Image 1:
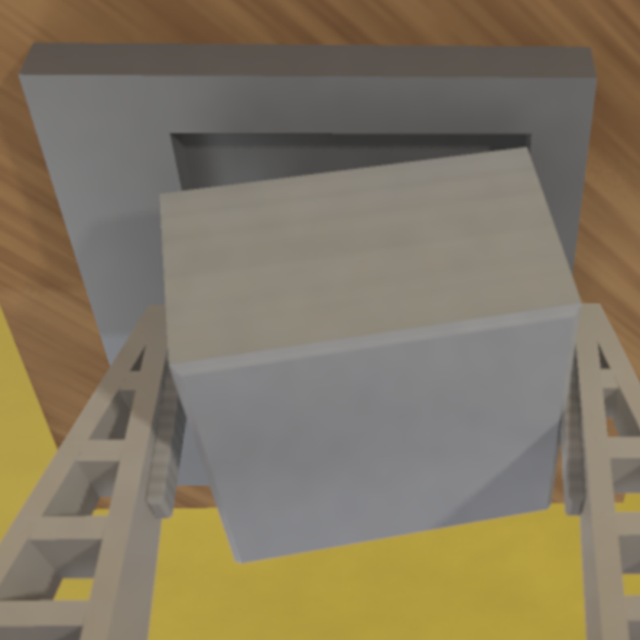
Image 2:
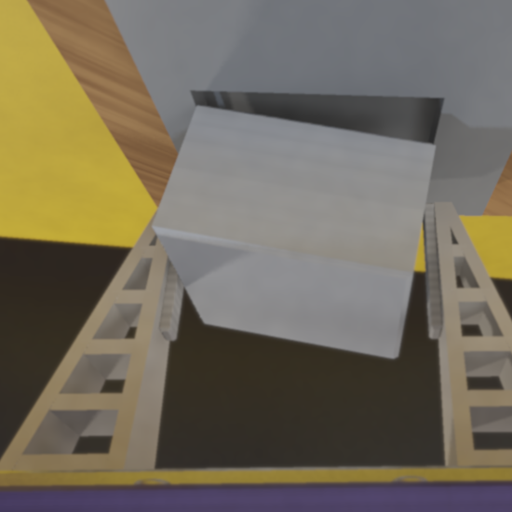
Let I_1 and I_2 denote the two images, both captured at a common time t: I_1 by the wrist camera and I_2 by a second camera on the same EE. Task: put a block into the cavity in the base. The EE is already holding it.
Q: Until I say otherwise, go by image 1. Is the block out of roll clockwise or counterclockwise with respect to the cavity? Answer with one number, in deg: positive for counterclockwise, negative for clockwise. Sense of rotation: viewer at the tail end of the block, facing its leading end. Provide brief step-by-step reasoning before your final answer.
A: Across its leading end, its midline runs from (201, 308) to (509, 264)
Matched to the cavity, that would run from (200, 306) to (509, 266)
So it's rolled about 1° counterclockwise
So: 1

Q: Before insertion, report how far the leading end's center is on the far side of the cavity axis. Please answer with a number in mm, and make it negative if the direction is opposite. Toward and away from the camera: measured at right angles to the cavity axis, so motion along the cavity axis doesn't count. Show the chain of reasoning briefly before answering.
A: Image 1: leading end at (358, 286), cavity at (360, 268)
Image 2: leading end at (321, 185), cavity at (322, 154)
Let g be the gap along the axis, d the offset away from image 1's camera, and s the offset to the right in image 1
s ≈ -0.2 mm
In image 1 it looks 2.3 mm out along the axis: 0.66 g + 0.75 d = 2.3
In image 2 it looks 6.3 mm out along the axis: 0.88 g - 0.47 d - 0.02 s = 6.3
Solving: g = 6.0 mm, d = -2.2 mm
So: -2.2

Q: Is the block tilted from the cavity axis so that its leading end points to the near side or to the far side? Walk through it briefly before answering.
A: If it were straight, the block would be seen about 43° from end-on
It's seen about 49° from end-on
Its tail end leans 49 - 43 = 6° to the far side, so its leading end points to the near side
So: Near side

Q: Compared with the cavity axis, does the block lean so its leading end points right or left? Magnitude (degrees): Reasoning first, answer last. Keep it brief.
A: Leading end at (358, 286)
20 mm back along its center line: (382, 407)
If it were straight, that would be at (352, 398)
The difference has a component of 30.4 px right
At about 8.31 px/mm, that's 30.4 / 8.31 = 3.7 mm
Its tail end leans asin(3.7 / 20) = 11° that way, so its leading end points left
So: Left, 11°

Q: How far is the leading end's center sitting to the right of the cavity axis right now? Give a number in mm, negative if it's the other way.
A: -0.2
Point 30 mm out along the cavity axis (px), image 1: (351, 436)
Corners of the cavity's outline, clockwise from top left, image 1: (169, 132), (531, 133), (512, 376), (221, 378)
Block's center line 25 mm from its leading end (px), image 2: (292, 296)
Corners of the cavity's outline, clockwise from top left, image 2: (189, 90), (444, 97), (420, 201), (229, 196)
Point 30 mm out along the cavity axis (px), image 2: (316, 295)
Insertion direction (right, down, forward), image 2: [0.01, -0.94, 0.35]
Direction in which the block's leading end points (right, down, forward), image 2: [0.18, -0.87, 0.45]
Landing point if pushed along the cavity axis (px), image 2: (322, 159)
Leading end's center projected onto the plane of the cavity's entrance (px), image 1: (360, 256)

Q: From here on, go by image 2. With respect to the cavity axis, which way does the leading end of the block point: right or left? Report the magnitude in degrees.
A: Right, 10°

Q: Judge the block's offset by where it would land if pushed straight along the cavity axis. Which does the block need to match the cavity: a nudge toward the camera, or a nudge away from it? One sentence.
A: It needs a nudge toward the camera.

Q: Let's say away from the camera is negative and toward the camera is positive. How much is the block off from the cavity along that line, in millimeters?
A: -2.2 mm
